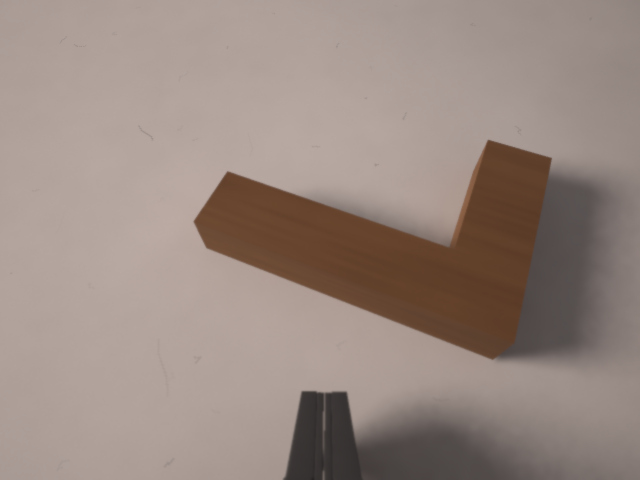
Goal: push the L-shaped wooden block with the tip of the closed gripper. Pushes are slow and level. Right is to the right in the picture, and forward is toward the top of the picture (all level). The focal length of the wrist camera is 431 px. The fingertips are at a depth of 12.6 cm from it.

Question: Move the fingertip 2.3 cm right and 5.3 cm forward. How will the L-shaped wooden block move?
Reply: It slides along with almost no turn.

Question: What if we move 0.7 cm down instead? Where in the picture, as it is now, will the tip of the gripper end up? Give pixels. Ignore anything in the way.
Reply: (325, 427)

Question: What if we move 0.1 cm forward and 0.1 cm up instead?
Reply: (323, 418)
